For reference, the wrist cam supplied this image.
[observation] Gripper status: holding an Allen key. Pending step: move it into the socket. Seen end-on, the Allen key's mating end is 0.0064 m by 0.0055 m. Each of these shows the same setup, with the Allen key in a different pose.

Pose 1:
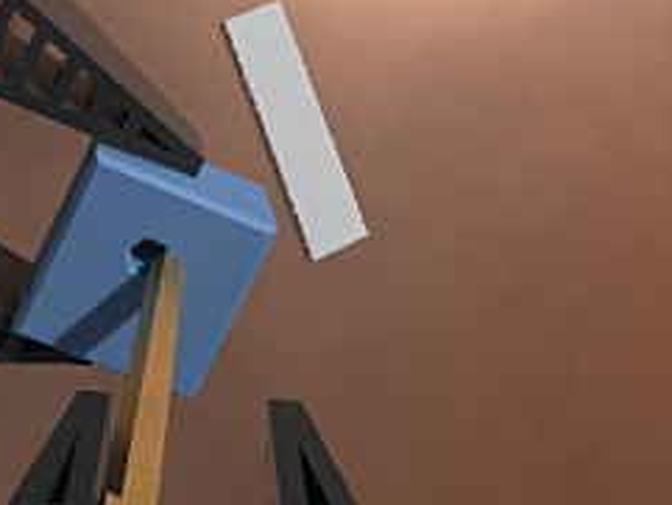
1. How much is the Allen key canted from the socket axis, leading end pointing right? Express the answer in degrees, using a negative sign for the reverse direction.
7
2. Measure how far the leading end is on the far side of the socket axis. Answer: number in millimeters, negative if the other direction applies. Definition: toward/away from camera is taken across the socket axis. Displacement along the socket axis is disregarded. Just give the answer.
1.6
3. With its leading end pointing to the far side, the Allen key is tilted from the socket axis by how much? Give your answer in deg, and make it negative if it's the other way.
2
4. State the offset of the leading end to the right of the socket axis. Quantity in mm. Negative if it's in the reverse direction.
3.5
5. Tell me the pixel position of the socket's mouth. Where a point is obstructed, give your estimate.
[147, 258]

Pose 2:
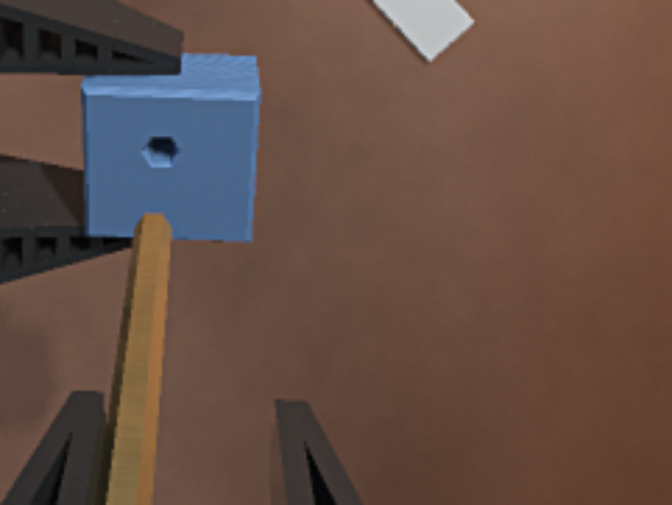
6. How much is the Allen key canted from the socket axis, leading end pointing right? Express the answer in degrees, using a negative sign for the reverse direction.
0
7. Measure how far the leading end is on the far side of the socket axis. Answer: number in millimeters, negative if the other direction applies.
0.0
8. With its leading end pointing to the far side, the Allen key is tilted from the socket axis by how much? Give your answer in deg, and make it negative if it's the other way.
0
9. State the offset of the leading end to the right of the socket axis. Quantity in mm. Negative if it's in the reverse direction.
0.0
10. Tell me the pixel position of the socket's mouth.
[161, 152]

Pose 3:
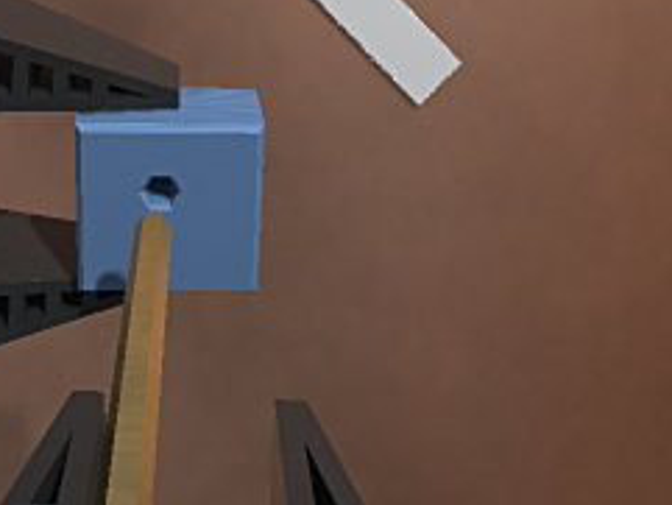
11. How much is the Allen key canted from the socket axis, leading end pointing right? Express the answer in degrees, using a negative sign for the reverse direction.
2
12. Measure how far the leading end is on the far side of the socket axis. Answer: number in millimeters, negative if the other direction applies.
-1.3
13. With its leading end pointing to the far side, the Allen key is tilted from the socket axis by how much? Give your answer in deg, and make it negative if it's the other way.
-5
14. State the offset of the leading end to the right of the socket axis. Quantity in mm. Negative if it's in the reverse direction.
-1.0
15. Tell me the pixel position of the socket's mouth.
[160, 193]

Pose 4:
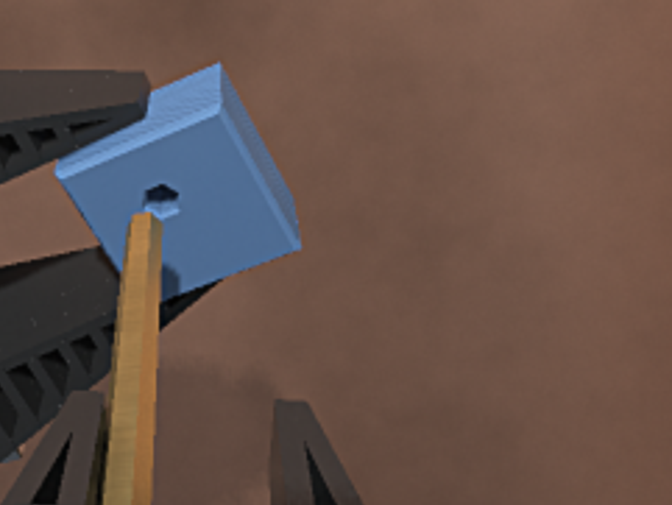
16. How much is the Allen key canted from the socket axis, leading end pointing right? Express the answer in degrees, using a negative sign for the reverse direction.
-2
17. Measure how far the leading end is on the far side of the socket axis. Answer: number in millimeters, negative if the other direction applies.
-4.1
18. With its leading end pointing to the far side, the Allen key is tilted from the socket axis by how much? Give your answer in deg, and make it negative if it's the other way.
0
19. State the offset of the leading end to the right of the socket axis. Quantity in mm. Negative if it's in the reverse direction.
-2.6
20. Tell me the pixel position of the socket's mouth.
[161, 201]

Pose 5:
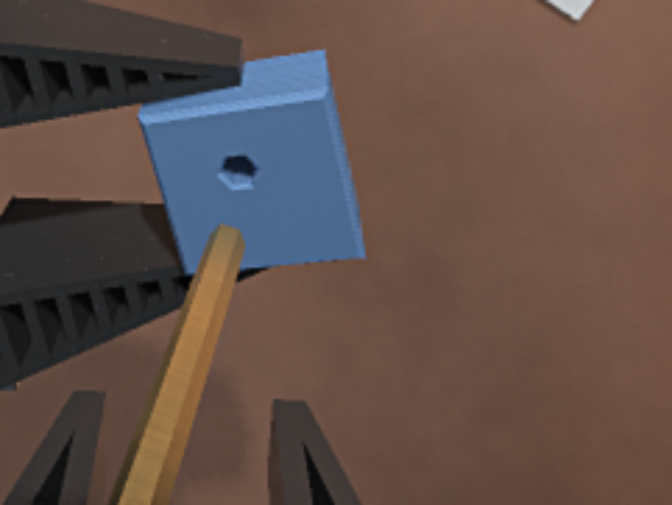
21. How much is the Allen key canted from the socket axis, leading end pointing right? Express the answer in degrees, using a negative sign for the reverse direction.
8
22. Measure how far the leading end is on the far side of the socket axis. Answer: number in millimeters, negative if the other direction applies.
5.1
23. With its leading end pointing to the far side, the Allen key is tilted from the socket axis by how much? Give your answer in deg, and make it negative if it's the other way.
0
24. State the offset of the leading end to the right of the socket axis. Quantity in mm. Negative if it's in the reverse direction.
-0.4
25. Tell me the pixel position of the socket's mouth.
[238, 172]

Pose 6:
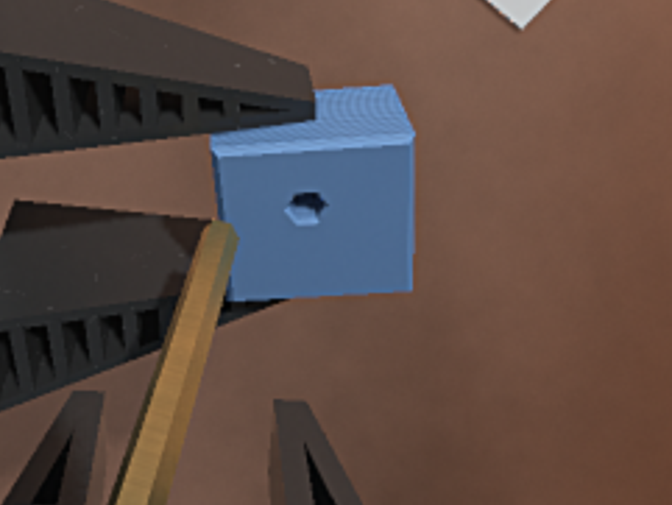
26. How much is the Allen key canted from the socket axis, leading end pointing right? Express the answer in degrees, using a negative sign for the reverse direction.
13
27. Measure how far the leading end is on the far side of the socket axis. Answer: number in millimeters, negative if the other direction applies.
-2.5
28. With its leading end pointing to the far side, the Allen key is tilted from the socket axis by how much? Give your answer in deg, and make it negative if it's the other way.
5
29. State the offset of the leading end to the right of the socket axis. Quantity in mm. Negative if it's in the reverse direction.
-15.3
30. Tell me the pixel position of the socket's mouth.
[307, 208]
